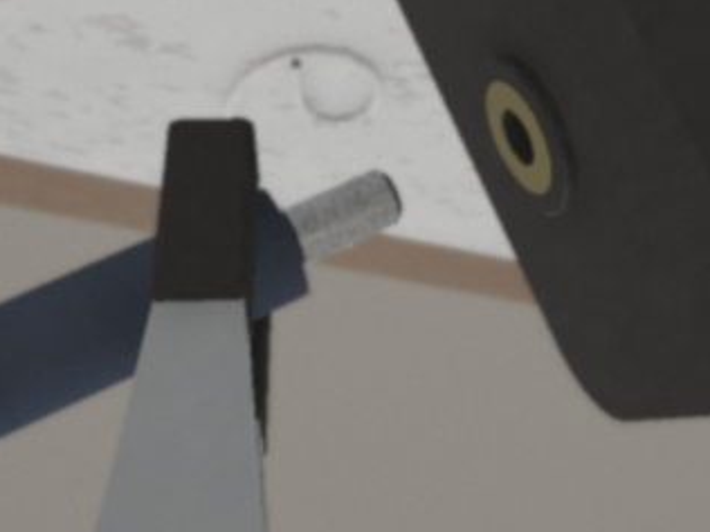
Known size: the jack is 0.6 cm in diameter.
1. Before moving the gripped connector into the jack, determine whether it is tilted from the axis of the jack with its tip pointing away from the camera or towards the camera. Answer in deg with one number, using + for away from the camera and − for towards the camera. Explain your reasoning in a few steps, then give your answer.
If it were straight, the gripped connector would be seen about 73° from end-on
It's seen about 77° from end-on
Its rear end leans 77 - 73 = 4° away from the camera, so its tip points towards the camera
So: -4
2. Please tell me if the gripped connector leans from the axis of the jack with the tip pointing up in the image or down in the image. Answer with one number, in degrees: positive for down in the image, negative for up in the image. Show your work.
Tip at (393, 192)
30 mm back along its center line: (83, 332)
If it were straight, that would be at (82, 328)
The difference has a component of 3.3 px down in the image
At about 11.79 px/mm, that's 3.3 / 11.79 = 0.3 mm
Its rear end leans asin(0.3 / 30) = 1° that way, so its tip points up in the image
So: -1
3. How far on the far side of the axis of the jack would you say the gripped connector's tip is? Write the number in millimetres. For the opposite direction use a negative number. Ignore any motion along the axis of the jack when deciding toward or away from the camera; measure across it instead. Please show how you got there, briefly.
Tip at (393, 192), jack at (518, 137)
Gap along the axis ≈ 13.7 mm
Pushed straight in, it lands at (518, 137)
Its miss has a component of 0.0 px towards the camera
Scale that way ≈ 3.9 px/mm
Offset = 0.0 / 3.9 = 0.0 mm
So: 0.0
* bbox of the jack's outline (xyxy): [501, 108, 534, 166]
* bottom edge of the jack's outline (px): (530, 166)
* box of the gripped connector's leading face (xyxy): [384, 173, 403, 211]
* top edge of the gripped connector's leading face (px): (385, 173)
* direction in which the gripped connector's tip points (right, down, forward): [0.88, -0.35, 0.30]
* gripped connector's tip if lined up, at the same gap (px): (393, 192)
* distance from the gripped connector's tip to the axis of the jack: 0.0 mm
